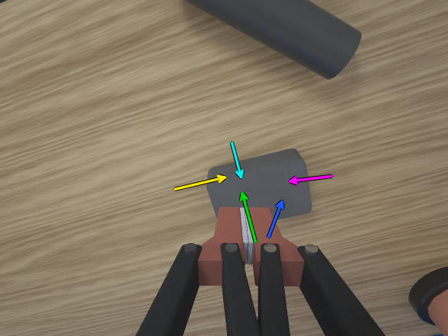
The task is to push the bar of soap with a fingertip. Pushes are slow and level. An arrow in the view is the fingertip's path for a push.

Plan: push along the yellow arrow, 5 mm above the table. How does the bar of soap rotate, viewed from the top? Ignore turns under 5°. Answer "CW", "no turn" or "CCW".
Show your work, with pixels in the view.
The push goes from (175, 189) to (224, 177).
In the view, it goes mostly right.
The center of mass is at (258, 190). Projected to the push's height, it's at (257, 185).
The push's line passes above the center of mass.
Pushing right, above the center of mass, turns it clockwise.
Answer: CW
